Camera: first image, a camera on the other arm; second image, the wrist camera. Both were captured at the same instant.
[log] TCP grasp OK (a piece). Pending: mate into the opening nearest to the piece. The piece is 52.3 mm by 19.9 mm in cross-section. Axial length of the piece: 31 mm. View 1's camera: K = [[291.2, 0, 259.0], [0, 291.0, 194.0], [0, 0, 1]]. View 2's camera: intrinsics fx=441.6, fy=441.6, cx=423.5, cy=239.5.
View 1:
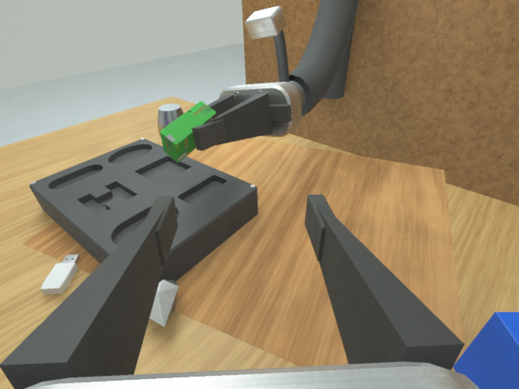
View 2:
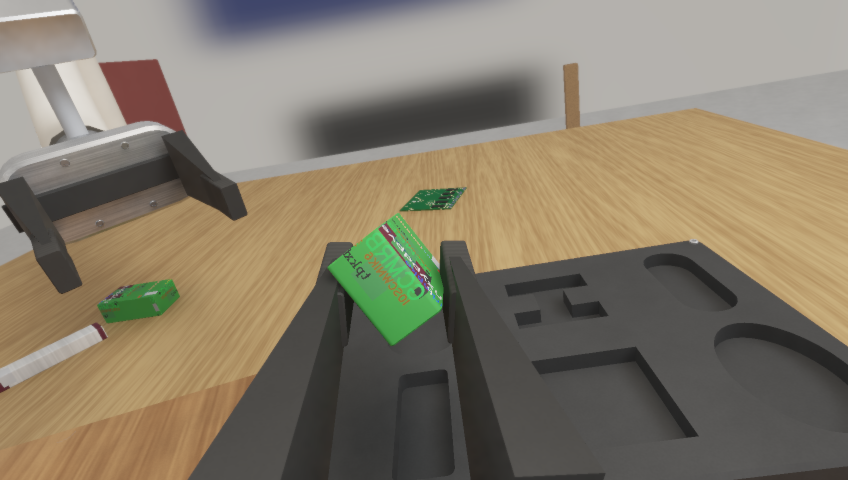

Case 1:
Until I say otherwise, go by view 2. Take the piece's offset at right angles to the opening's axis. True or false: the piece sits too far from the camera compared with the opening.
False

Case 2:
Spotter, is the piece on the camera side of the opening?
Yes

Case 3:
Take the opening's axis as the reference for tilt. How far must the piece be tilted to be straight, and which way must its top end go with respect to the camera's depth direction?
20.2 degrees, top end toward the camera

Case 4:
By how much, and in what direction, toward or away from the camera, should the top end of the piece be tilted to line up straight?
20.2° toward the camera

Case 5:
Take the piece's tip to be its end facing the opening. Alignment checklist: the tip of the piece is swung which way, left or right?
right

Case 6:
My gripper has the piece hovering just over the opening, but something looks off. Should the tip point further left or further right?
Further left.

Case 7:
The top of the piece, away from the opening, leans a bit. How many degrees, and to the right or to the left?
25.9° to the left

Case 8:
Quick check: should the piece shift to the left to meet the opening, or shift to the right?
It should shift to the left.

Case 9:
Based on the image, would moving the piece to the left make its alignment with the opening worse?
No

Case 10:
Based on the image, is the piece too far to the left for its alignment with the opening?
No
